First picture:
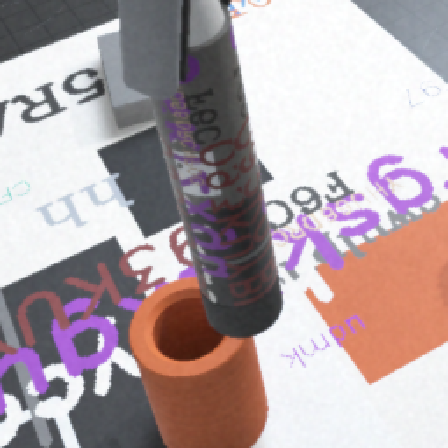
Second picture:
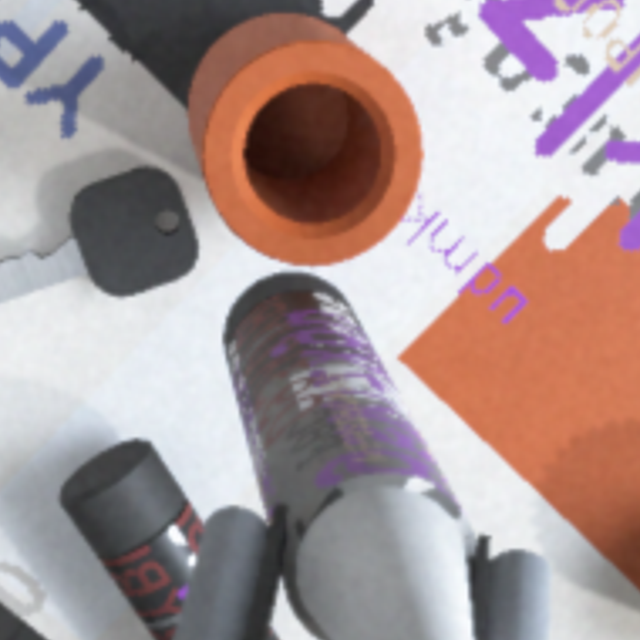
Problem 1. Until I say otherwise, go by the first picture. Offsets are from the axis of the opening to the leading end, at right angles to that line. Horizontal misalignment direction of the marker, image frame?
right
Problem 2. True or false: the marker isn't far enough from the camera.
True
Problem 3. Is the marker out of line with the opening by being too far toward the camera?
Yes
